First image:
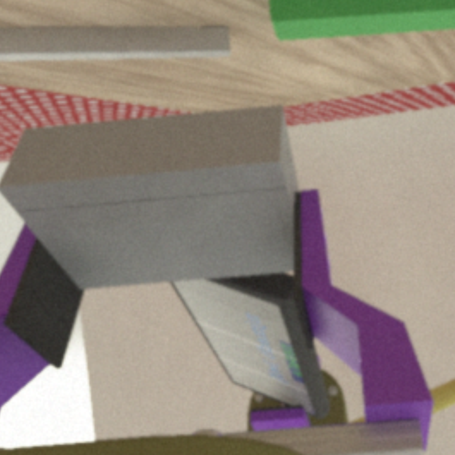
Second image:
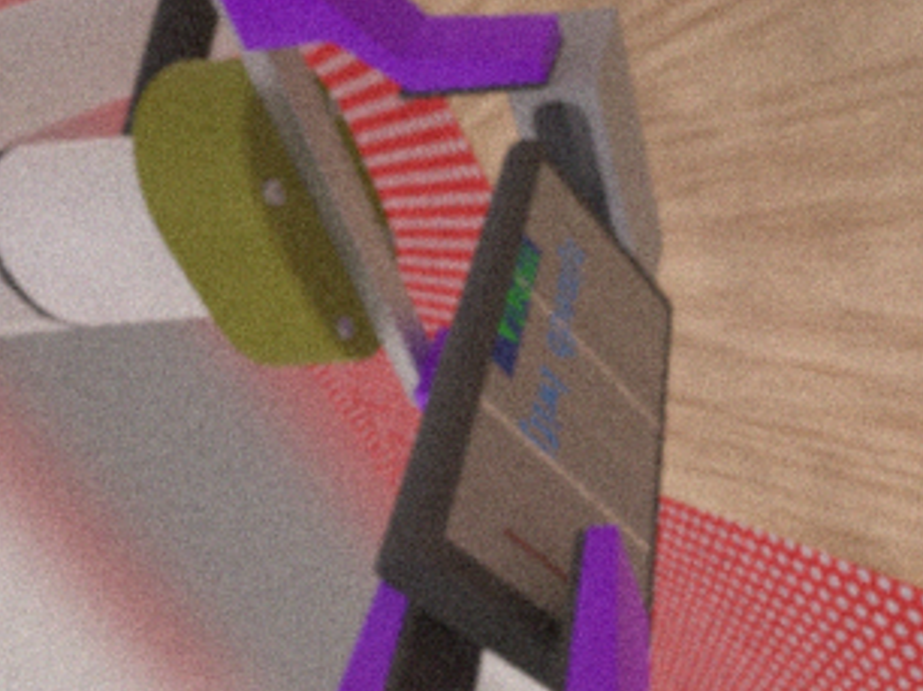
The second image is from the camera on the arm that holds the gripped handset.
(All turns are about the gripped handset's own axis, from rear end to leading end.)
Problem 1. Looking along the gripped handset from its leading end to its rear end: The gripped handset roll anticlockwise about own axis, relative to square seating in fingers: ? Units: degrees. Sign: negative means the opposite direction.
-26
